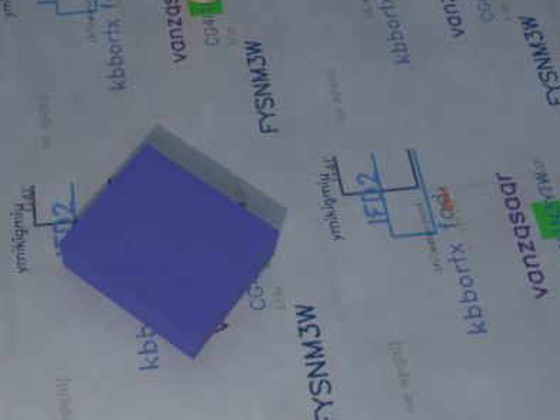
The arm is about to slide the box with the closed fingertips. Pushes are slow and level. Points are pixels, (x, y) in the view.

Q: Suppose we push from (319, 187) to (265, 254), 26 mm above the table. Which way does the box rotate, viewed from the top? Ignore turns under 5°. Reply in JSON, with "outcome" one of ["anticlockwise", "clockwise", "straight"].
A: {"outcome": "clockwise"}
